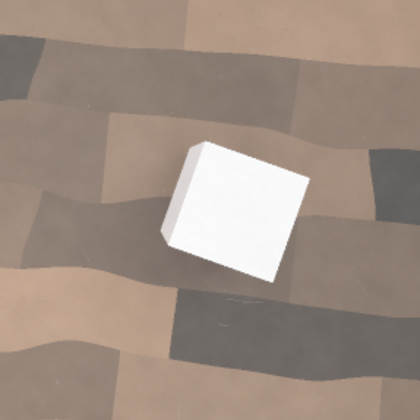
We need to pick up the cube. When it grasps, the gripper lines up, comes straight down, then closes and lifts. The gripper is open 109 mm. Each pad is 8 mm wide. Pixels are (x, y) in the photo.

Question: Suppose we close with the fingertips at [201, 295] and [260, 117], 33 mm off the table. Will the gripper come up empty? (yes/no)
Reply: no
